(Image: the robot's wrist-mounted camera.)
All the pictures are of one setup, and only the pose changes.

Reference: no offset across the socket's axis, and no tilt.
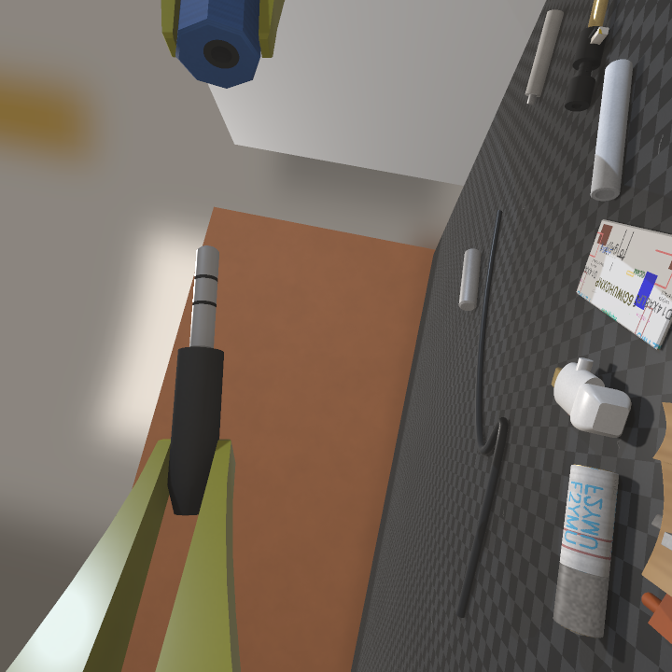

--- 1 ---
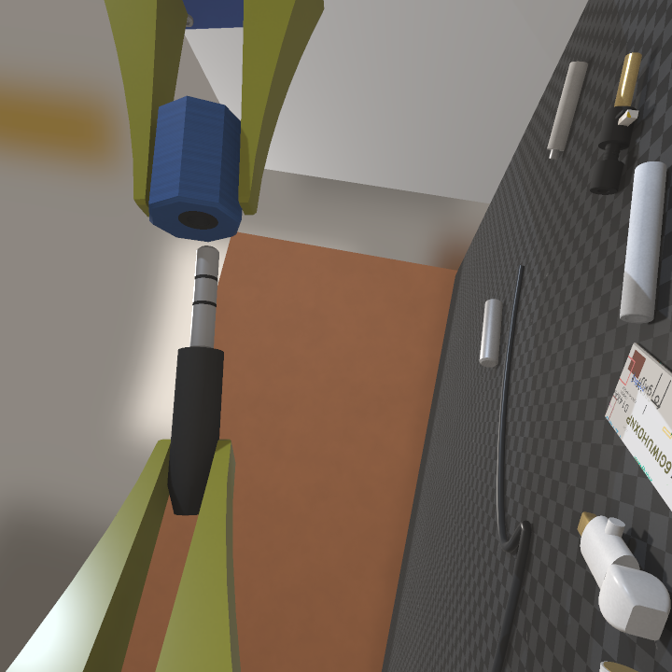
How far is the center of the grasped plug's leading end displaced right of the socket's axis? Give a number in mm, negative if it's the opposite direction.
+3.3
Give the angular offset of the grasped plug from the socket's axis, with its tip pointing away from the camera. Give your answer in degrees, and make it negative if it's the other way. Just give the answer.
0.0
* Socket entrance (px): [198, 220]
